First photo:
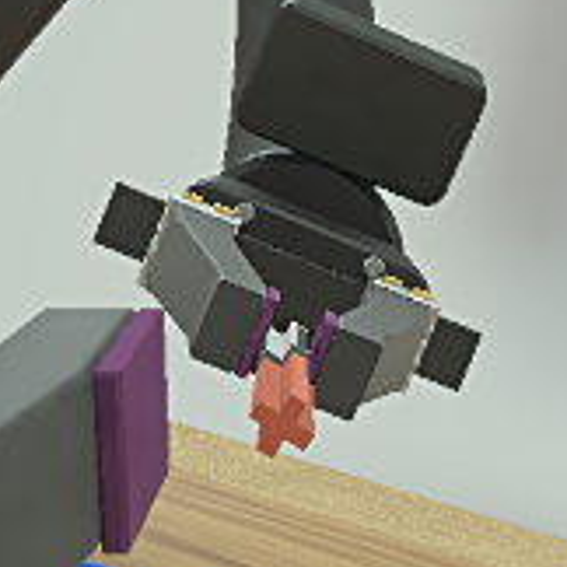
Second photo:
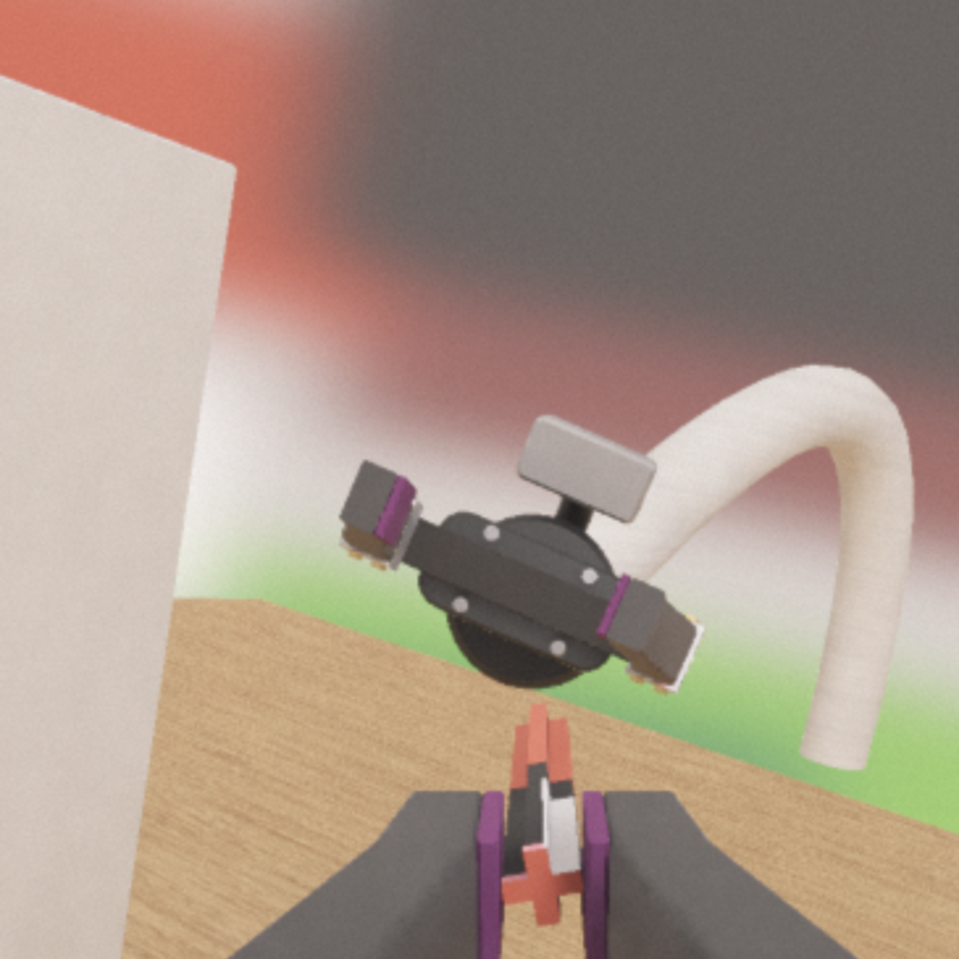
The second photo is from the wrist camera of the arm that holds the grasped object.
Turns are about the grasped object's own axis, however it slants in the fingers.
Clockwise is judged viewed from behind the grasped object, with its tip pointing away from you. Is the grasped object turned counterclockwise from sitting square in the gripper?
Yes
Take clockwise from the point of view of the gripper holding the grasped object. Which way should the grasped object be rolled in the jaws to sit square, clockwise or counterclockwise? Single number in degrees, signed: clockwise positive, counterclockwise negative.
9.9
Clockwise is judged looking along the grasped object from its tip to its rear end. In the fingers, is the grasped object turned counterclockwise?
No
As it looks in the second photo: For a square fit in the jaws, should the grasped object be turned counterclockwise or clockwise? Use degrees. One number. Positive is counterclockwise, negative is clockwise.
-9.9
